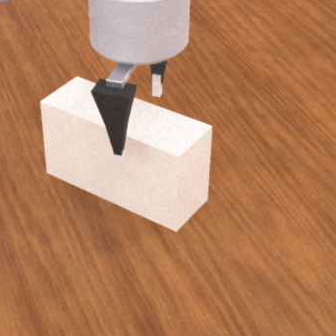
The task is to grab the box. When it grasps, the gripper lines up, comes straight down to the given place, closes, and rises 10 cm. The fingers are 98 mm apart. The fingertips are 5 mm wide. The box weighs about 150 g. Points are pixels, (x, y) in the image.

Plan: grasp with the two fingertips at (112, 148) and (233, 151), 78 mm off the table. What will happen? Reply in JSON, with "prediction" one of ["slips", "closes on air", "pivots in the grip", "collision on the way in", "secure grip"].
{"prediction": "slips"}
